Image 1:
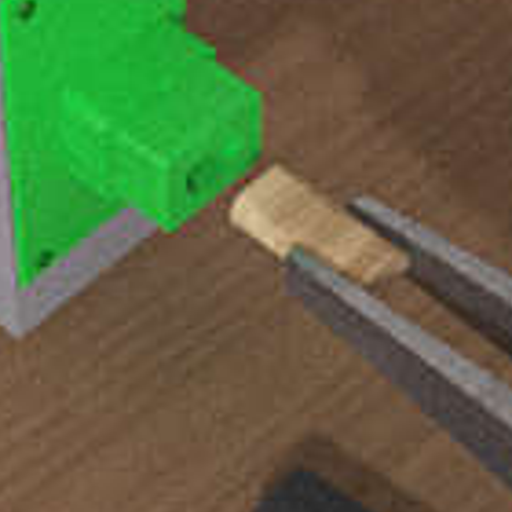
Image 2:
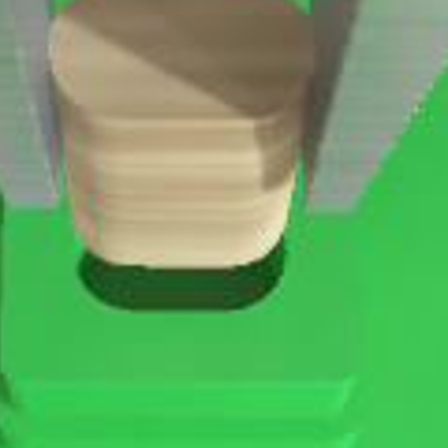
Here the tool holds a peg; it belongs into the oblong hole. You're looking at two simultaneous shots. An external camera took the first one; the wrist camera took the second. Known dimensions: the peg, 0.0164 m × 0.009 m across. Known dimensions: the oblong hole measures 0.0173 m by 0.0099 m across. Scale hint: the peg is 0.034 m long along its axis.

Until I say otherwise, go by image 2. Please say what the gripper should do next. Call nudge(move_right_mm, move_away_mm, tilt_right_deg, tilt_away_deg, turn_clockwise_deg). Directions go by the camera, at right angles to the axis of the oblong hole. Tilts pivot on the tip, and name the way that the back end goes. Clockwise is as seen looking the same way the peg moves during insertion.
nudge(0.1, -0.1, 0, 0, 0)
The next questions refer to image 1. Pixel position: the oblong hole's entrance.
(214, 163)
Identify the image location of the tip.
(257, 193)
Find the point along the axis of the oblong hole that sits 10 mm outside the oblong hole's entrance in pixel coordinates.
(250, 188)
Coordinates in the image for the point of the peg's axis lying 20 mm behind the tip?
(329, 245)
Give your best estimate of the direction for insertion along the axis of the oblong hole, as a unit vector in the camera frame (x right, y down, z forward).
[-0.75, -0.57, 0.34]
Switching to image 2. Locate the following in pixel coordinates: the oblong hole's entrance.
(179, 251)
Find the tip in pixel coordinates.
(179, 208)
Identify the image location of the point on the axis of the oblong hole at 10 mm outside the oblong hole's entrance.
(180, 217)
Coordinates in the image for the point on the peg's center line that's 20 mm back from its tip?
(181, 123)
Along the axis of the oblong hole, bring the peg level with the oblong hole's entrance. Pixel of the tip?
(179, 250)
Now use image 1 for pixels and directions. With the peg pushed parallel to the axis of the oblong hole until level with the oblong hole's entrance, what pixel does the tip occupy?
(214, 163)
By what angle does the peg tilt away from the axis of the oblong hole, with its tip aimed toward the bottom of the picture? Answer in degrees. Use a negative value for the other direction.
0
